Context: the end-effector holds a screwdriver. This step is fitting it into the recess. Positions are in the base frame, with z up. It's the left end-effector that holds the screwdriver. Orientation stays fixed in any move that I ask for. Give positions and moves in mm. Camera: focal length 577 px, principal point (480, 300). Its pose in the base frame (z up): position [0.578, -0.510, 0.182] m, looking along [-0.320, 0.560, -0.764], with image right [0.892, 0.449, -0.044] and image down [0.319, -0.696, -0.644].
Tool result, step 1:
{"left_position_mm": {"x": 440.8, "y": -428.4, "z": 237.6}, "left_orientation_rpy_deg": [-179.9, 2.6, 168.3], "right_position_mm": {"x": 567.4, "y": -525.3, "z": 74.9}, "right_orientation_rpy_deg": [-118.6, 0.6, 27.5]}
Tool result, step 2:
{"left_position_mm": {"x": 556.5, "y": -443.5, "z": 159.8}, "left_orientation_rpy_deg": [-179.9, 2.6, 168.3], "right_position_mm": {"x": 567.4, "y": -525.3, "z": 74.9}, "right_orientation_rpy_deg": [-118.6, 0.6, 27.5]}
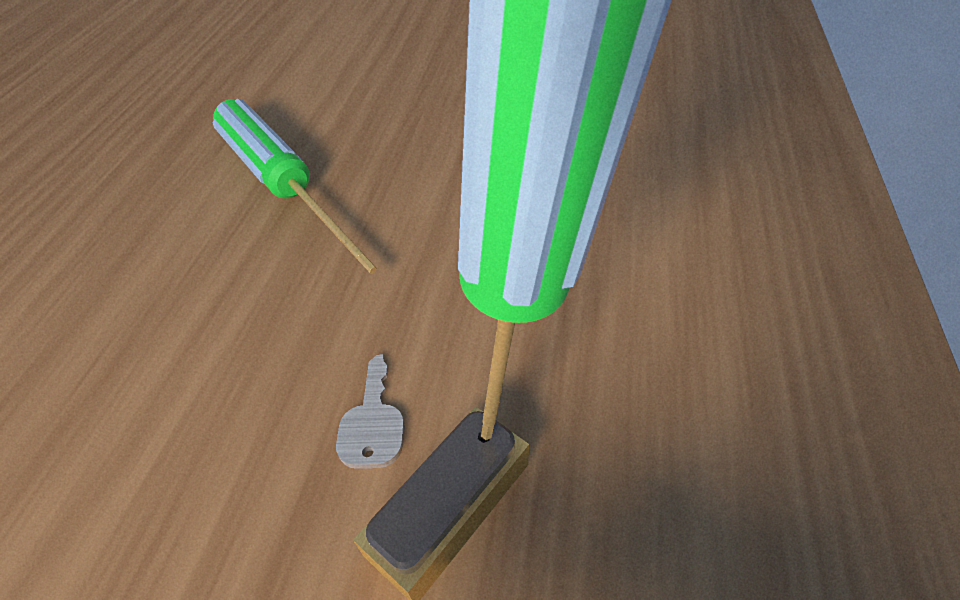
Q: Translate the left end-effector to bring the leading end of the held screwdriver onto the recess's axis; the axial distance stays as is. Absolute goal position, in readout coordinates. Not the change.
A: {"x": 555.6, "y": -443.6, "z": 159.8}
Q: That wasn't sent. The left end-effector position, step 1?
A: {"x": 440.8, "y": -428.4, "z": 237.6}
